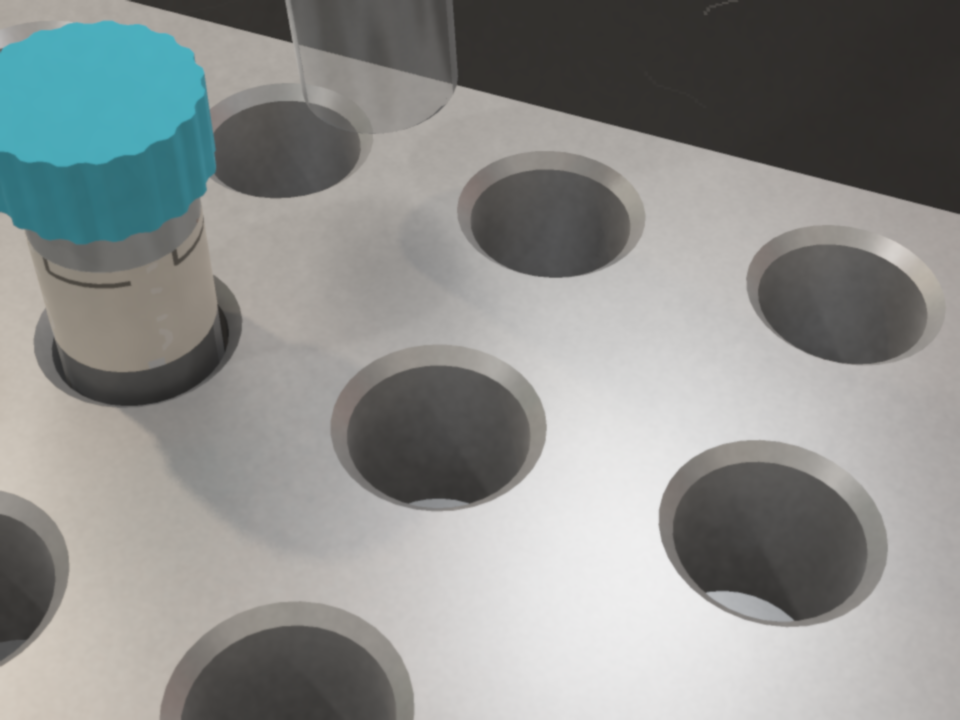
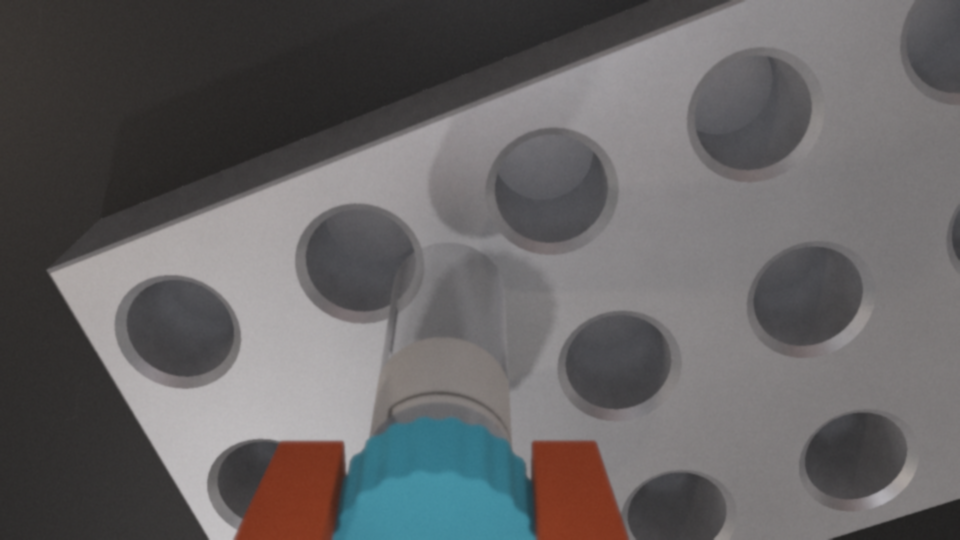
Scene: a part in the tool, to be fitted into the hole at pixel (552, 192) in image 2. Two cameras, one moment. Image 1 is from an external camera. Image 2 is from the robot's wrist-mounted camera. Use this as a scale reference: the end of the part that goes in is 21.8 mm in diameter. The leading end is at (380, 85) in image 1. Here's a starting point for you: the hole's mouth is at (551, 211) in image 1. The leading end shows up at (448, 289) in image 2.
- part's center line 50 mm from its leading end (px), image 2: (440, 448)
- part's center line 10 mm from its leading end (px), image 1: (373, 28)
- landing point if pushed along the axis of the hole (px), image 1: (383, 189)
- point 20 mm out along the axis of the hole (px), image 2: (558, 224)
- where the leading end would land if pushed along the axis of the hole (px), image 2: (451, 254)
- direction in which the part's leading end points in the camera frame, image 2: [0.00, -0.46, 0.89]
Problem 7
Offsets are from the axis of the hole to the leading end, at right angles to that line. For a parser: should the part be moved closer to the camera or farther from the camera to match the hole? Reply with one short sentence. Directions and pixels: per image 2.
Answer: It should be moved closer to the camera.
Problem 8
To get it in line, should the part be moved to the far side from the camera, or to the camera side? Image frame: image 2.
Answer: To the camera side, 12.4 mm.
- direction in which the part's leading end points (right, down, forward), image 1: [0.04, 0.61, 0.79]
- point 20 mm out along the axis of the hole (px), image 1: (559, 103)
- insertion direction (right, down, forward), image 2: [0.00, -0.38, 0.93]
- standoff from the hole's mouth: 19.3 mm
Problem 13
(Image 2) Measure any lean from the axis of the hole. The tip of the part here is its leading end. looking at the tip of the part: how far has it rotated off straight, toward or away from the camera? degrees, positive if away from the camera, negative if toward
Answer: -5.6°
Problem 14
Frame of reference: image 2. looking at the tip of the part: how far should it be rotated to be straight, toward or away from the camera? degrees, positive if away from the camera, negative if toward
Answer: +5.6°
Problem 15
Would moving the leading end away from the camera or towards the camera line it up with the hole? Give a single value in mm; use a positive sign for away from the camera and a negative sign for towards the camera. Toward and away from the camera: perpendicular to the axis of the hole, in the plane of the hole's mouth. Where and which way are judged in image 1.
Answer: -4.0
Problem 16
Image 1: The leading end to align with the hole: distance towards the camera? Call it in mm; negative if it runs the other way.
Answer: +4.0
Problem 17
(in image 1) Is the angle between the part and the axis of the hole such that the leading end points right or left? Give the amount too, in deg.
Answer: right, 3.7°
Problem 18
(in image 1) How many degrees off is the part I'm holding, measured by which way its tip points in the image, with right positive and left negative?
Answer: 3.7°
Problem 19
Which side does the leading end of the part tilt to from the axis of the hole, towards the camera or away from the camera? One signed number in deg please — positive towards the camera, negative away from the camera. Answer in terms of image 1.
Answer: -4.2
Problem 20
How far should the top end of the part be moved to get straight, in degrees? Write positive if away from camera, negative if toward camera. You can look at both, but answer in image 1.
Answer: +4.2°
